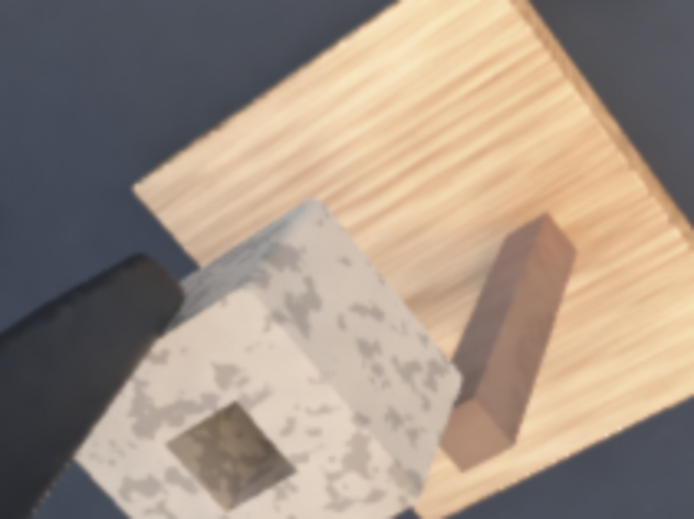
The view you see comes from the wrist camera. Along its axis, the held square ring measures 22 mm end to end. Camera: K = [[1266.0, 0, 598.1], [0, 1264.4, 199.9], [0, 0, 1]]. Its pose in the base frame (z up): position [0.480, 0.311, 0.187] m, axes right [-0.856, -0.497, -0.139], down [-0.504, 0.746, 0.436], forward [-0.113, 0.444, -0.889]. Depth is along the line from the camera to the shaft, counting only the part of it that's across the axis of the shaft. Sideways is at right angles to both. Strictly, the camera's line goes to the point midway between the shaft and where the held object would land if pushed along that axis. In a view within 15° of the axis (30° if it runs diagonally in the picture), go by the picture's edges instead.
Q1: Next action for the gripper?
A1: Tilt the held square ring's back end 4.4° further from the camera, pivoting on its leading end. Shift the held square ring 22 mm to the right and 14 mm further from the camera. Then push it straight on.

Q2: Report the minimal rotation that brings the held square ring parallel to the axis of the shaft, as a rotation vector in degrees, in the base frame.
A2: [-4, 1, 0]

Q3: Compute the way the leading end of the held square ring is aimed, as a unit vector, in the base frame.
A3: [0.01, 0.08, -1.00]

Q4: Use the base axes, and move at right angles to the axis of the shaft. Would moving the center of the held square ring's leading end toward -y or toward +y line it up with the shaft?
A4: +y

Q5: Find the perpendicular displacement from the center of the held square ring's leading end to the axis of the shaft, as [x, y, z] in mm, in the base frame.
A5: [-23.3, 12.1, 0.0]

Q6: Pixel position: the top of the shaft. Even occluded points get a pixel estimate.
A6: (467, 436)

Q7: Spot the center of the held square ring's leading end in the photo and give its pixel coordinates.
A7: (300, 345)

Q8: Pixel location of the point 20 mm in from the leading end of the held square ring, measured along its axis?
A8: (236, 448)

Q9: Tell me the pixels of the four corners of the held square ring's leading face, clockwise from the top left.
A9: (134, 311), (316, 192), (467, 380), (285, 484)

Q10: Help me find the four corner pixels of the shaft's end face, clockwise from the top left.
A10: (421, 425), (473, 398), (514, 447), (462, 473)

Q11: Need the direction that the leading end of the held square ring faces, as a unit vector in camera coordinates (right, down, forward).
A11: [0.09, -0.38, 0.92]

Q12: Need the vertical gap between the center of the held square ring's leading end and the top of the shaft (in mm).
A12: 15 mm

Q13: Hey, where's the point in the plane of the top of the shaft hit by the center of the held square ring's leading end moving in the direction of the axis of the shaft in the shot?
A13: (345, 276)

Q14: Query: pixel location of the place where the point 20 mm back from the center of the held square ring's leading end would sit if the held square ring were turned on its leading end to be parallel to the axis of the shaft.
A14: (227, 458)
